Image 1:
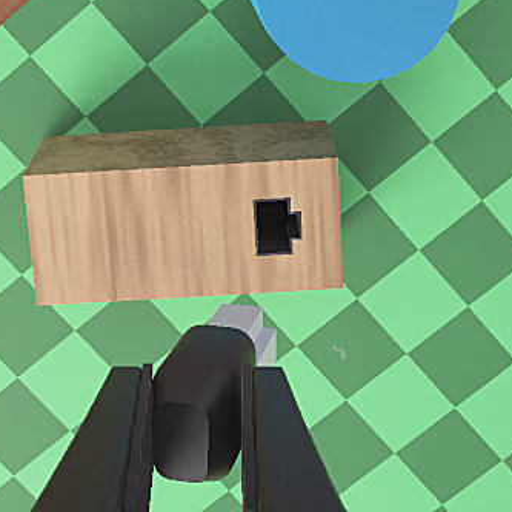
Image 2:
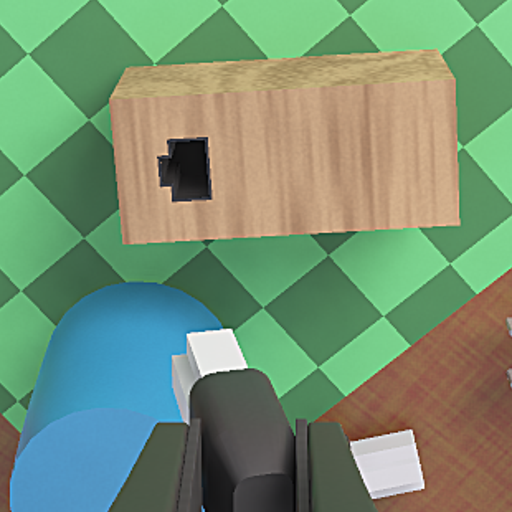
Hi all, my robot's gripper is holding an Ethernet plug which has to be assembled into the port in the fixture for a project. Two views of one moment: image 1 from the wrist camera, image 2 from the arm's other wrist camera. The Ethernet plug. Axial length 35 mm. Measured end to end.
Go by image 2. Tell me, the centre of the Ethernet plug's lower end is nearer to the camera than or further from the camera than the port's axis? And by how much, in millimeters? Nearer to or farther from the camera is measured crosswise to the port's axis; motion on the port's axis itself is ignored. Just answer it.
6.8 mm further
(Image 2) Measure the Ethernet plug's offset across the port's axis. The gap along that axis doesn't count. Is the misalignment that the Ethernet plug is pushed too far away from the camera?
Yes
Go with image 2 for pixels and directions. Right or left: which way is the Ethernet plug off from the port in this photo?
It's off to the right.
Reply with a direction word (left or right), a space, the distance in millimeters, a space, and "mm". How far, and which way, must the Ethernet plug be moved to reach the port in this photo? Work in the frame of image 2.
left 8.9 mm
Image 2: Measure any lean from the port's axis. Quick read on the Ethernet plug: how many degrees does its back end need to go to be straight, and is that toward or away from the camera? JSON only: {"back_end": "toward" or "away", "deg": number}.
{"back_end": "toward", "deg": 2}
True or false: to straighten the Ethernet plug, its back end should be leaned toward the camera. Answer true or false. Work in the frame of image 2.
true
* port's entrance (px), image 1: (273, 227)
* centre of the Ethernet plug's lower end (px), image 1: (242, 339)
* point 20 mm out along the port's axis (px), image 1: (276, 263)
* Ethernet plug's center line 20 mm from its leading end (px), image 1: (210, 393)
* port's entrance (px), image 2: (189, 169)
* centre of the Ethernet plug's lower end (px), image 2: (209, 365)
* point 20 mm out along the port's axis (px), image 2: (182, 202)
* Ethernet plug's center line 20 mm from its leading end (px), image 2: (237, 442)
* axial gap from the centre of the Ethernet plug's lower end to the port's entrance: 69.3 mm
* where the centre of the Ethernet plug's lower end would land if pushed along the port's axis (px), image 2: (228, 208)
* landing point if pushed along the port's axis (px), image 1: (238, 191)
